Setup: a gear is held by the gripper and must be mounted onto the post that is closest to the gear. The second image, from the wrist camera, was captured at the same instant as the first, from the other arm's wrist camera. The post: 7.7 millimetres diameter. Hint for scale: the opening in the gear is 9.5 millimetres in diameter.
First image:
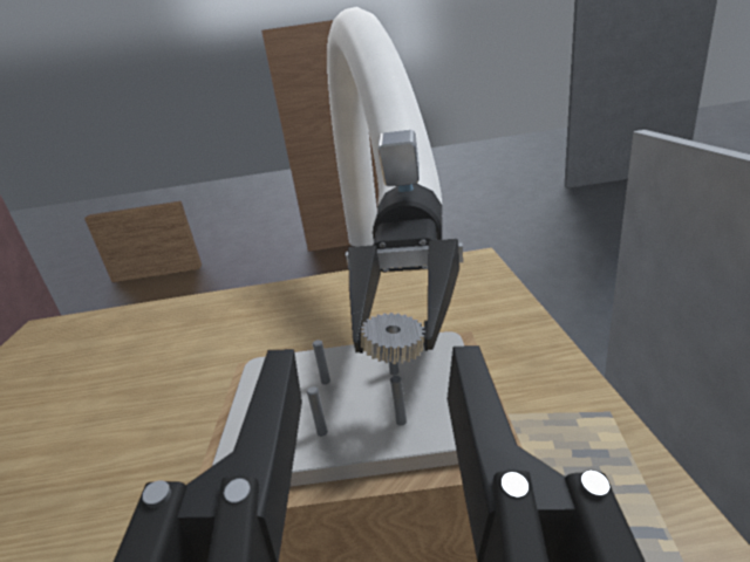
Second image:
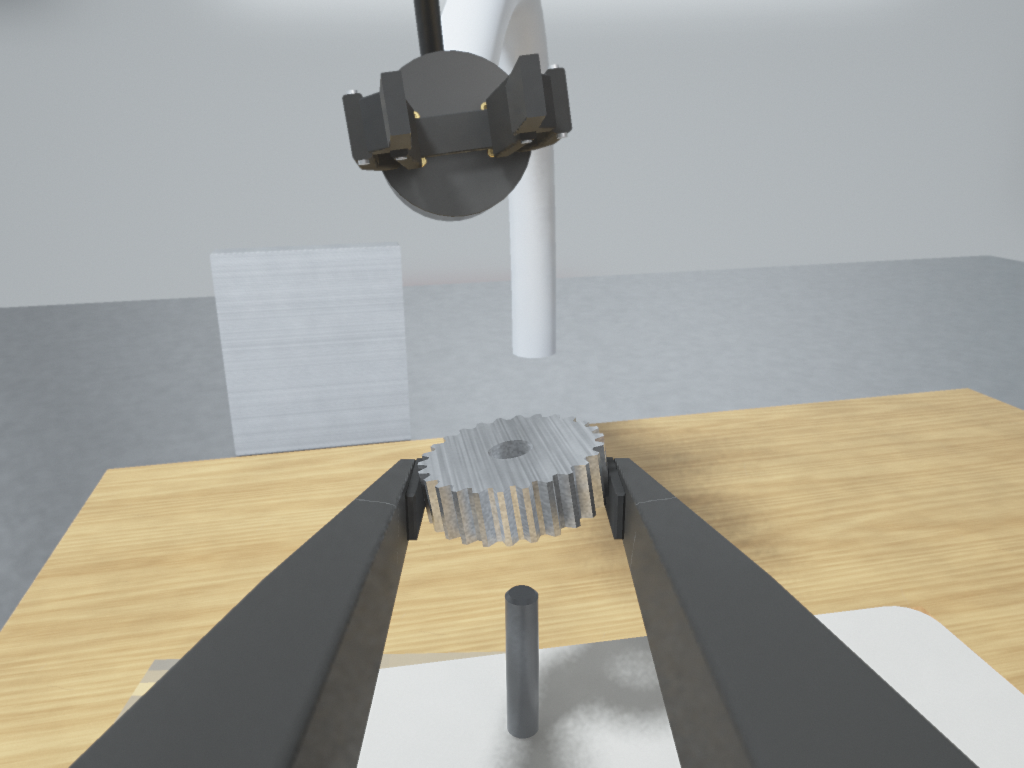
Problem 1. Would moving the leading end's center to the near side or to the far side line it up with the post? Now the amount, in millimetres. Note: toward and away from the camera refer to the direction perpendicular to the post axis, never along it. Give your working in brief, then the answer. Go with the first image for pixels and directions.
The first image: leading end at [392, 344], post at [395, 378]
The second image: leading end at [518, 498], post at [521, 592]
Let g be the gap along the axis, d the offset away from the first image's camera, and s the offset to the right in the first image
s ≈ 0.8 mm
In the first image it looks 20.9 mm out along the axis: 0.78 g + 0.62 d = 20.9
In the second image it looks 19.4 mm out along the axis: 0.84 g - 0.54 d - 0.09 s = 19.4
Solving: g = 24.8 mm, d = 2.5 mm
Final answer: 2.5 mm to the near side
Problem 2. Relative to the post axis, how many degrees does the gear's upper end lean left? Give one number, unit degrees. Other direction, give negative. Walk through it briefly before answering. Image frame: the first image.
Leading end at [392, 344]
10 mm back along its center line: [393, 331]
If it were straight, that would be at [390, 331]
The difference has a component of 2.3 px right
At about 1.62 px/mm, that's 2.3 / 1.62 = 1.4 mm
Its upper end leans asin(1.4 / 10) = 8° that way, so its leading end points left
Final answer: -8
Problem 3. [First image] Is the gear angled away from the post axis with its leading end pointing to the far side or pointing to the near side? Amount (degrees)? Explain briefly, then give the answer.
If it were straight, the gear would be seen about 55° from end-on
It's seen about 54° from end-on
Its upper end leans 55 - 54 = 1° to the near side, so its leading end points to the far side
Final answer: 1 degree to the far side
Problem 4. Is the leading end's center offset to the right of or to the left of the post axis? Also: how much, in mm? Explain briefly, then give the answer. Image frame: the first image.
Leading end at [392, 344], post at [395, 378]
Gap along the axis ≈ 24.9 mm
Pushed straight on, it lands at [396, 376]
Its miss has a component of 1.3 px right
Scale that way ≈ 1.54 px/mm
Offset = 1.3 / 1.54 = 0.8 mm
Final answer: 0.8 mm right
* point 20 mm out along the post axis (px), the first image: [392, 353]
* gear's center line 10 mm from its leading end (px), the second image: [511, 455]
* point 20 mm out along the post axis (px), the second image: [520, 513]
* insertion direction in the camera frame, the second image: [0.01, 0.95, 0.30]
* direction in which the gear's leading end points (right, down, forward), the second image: [0.16, 0.94, 0.30]
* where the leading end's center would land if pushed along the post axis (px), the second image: [519, 598]
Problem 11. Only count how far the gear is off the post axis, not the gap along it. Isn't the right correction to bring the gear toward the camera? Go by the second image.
No
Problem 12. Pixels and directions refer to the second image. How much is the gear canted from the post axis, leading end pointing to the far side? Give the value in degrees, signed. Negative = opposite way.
0
